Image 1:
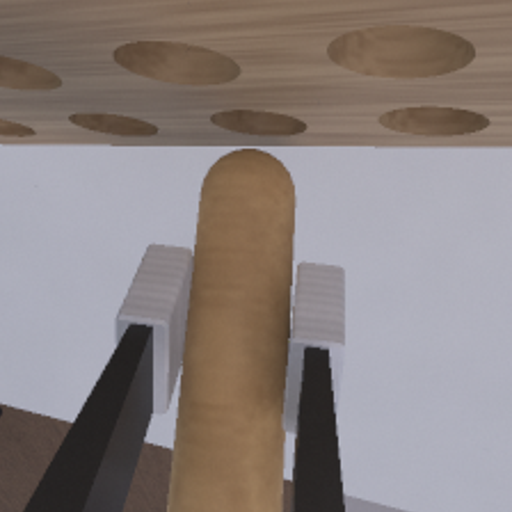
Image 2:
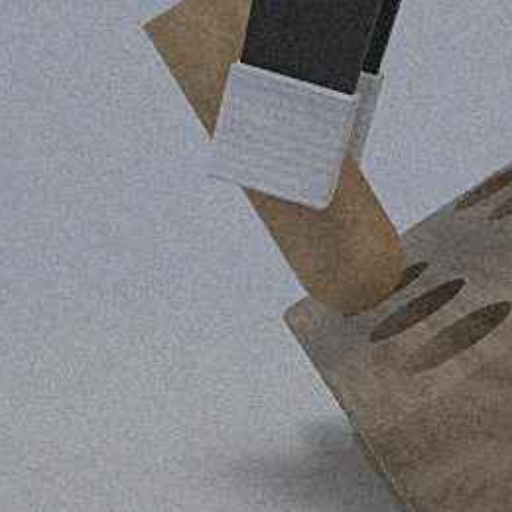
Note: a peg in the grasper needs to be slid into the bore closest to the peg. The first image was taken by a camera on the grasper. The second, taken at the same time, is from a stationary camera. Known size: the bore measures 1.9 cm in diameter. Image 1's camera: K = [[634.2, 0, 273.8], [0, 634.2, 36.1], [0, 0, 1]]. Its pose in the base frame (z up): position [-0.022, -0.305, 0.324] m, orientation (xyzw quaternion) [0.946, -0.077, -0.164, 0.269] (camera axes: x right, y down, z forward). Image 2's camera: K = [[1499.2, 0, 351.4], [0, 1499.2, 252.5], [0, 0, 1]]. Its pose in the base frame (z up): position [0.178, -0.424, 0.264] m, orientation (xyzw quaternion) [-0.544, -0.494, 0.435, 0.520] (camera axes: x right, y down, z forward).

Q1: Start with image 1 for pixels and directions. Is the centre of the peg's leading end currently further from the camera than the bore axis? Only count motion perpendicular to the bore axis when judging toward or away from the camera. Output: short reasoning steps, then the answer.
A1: Image 1: tip at (251, 150), bore at (258, 123)
Image 2: tip at (376, 303), bore at (416, 310)
Let g be the gap along the axis, d the offset away from image 1's camera, and s the offset to the right in image 1
s ≈ -0.9 mm
In image 1 it looks 5.4 mm out along the axis: 0.97 g + 0.25 d = 5.4
In image 2 it looks -5.1 mm across the axis (right is positive): -0.95 d - 0.32 s = -5.1
Solving: g = 4.1 mm, d = 5.7 mm
Answer: yes
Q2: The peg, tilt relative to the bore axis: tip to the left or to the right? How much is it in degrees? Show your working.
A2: Tip at (251, 150)
50 mm back along its center line: (229, 444)
If it were straight, that would be at (222, 442)
The difference has a component of 7.7 px to the right
At about 5.93 px/mm, that's 7.7 / 5.93 = 1.3 mm
Its back end leans asin(1.3 / 50) = 1° that way, so its tip points to the left
Answer: 1 deg left
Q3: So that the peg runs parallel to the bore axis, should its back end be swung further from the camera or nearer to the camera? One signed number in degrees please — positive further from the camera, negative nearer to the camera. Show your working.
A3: If it were straight, the peg would be seen about 78° from end-on
It's seen about 76° from end-on
Its back end leans 78 - 76 = 2° nearer to the camera, so its tip points further from the camera
Answer: 2
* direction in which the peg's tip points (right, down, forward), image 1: [0.06, -0.91, 0.41]
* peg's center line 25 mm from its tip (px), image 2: (300, 178)
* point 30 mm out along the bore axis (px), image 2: (320, 159)
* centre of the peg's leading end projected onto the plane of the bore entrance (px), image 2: (389, 323)
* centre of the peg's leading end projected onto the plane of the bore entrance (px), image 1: (253, 130)
